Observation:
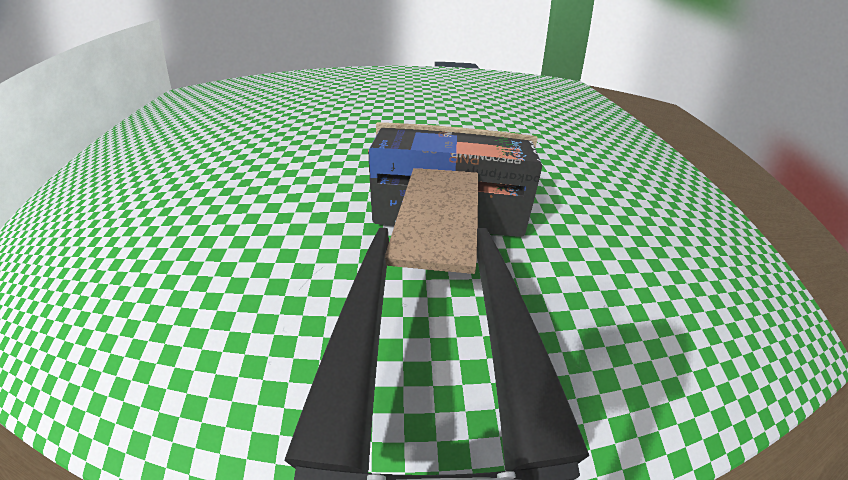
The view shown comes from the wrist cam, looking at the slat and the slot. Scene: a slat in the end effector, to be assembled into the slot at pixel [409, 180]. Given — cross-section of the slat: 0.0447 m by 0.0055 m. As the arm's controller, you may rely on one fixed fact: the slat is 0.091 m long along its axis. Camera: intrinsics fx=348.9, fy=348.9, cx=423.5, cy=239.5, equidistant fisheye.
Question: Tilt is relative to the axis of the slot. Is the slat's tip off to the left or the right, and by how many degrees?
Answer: The right, 2°
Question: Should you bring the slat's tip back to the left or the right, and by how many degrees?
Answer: The left, 2°
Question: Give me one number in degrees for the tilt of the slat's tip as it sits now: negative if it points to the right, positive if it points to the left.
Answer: -2°
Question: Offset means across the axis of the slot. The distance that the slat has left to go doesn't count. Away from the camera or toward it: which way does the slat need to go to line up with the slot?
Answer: away
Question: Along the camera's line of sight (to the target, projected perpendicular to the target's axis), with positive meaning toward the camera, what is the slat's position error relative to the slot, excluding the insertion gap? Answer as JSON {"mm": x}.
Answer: {"mm": 11.4}
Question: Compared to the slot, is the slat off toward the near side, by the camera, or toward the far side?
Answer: Toward the near side, 11.4 mm.
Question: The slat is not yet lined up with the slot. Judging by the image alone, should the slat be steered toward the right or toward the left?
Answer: Toward the left
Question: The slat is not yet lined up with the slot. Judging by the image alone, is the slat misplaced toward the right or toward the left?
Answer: Toward the right
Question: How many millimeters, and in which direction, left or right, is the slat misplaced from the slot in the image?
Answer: 23.8 mm, right
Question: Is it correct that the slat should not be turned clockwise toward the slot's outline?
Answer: No
